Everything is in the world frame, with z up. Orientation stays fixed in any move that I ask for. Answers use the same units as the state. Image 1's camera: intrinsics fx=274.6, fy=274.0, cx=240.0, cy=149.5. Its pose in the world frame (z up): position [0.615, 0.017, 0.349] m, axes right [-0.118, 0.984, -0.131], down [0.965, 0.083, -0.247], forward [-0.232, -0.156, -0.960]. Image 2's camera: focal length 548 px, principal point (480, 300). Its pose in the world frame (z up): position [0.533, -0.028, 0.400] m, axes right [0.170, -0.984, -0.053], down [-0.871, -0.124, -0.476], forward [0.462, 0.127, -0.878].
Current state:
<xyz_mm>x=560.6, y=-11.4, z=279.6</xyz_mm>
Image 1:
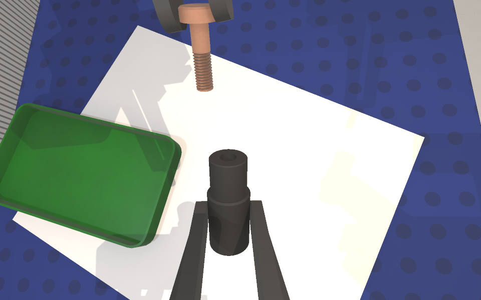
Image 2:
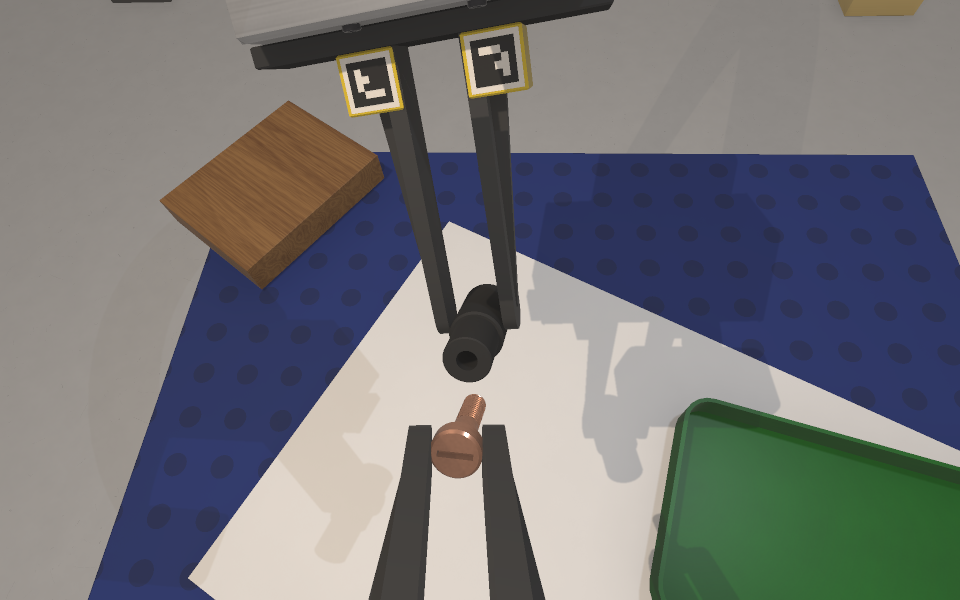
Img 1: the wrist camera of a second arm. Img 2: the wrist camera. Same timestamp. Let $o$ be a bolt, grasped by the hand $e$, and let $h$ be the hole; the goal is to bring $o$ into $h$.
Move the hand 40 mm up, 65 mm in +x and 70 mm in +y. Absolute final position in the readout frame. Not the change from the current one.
x=625.6, y=58.6, z=319.6
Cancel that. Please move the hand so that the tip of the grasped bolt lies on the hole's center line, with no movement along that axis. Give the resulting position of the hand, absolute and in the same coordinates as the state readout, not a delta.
x=558.6, y=-4.2, z=277.2
